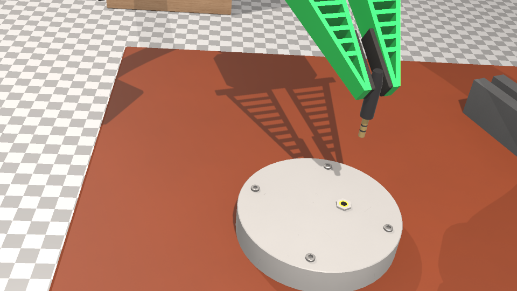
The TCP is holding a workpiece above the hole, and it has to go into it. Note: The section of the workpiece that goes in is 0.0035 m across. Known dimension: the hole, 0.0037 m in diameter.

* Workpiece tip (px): [361, 136]
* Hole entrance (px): [343, 203]
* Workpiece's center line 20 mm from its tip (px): [369, 106]
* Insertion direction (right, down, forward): [-0.08, 0.80, 0.59]
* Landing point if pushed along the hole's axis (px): [347, 198]
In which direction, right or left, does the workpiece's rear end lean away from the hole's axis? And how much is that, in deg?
2° right
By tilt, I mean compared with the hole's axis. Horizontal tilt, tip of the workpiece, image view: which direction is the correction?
Right
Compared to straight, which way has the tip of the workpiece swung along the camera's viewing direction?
Away from the camera
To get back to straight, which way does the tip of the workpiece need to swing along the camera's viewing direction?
Toward the camera
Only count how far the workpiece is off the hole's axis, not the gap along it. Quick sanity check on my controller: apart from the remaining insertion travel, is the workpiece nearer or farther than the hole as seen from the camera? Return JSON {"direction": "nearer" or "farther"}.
{"direction": "farther"}
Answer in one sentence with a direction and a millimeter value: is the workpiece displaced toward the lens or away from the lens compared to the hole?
It is displaced 5.1 mm away from the lens.
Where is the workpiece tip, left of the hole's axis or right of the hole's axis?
Right
